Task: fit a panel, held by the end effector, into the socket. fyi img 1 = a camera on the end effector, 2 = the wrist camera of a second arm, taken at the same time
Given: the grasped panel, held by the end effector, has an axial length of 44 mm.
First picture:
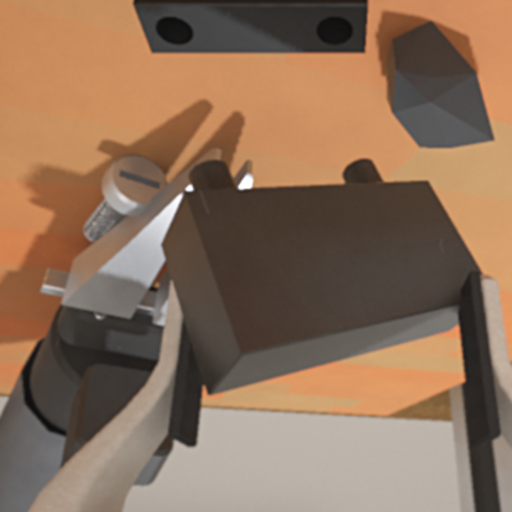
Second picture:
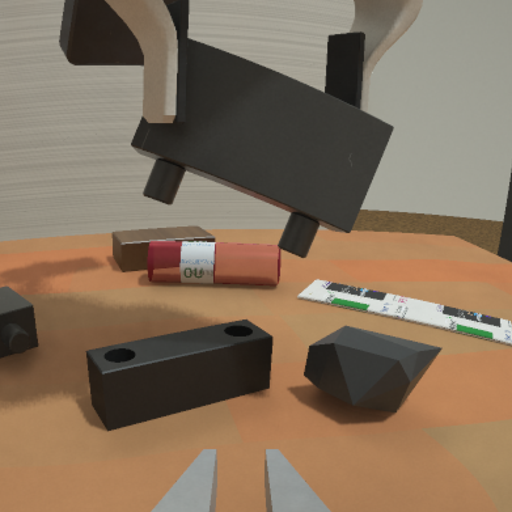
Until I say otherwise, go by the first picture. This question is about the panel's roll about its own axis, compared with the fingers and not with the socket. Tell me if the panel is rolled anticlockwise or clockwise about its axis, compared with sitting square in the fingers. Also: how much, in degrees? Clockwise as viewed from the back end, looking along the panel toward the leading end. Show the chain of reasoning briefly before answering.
Across its leading end, its midline runs from (188, 171) to (369, 167)
Square in the fingers, that would run from (187, 204) to (383, 136)
So it's rolled about 29° clockwise
Answer: Clockwise, 29°
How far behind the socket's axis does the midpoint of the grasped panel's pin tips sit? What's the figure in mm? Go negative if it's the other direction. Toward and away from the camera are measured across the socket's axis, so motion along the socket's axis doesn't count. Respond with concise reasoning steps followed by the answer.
The first picture: leading end at (288, 169), socket at (254, 31)
The second picture: leading end at (224, 226), socket at (182, 342)
Let g be the gap along the axis, d the offset away from the first picture's camera, and s the offset to the right in the first picture
s ≈ 10.4 mm
In the first picture it looks 29.1 mm out along the axis: 0.69 g + 0.72 d - 0.04 s = 29.1
In the second picture it looks 32.0 mm out along the axis: 0.91 g - 0.4 d + 0.12 s = 32.0
Solving: g = 36.5 mm, d = 6.1 mm
Answer: +6.1
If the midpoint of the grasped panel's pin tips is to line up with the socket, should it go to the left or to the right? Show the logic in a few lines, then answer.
Leading end at (288, 169), socket at (254, 31)
Gap along the axis ≈ 36.4 mm
Pushed straight in, it lands at (294, 53)
Its miss has a component of 40.9 px to the right
Scale that way ≈ 3.94 px/mm
Offset = 40.9 / 3.94 = 10.4 mm
Answer: Left
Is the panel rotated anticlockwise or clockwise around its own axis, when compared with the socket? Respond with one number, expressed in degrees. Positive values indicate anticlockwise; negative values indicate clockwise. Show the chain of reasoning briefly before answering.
Across its leading end, its midline runs from (188, 171) to (369, 167)
Matched to the socket, that would run from (187, 204) to (383, 136)
So it's rolled about 29° clockwise
Answer: -29
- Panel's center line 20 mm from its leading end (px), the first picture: (321, 240)
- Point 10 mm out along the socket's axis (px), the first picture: (251, 60)
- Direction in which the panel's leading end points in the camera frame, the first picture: [-0.39, -0.81, 0.43]
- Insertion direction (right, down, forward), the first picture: [0.00, -0.88, 0.47]
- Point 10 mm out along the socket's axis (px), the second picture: (181, 311)
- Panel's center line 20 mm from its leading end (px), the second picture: (252, 160)
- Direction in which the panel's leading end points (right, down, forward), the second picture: [-0.37, 0.89, 0.25]
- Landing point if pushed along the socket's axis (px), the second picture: (221, 345)
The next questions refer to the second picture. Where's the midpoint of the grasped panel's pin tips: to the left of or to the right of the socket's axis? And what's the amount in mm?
Right, 11.8 mm
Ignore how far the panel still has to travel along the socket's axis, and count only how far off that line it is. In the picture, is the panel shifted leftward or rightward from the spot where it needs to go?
It's shifted rightward.
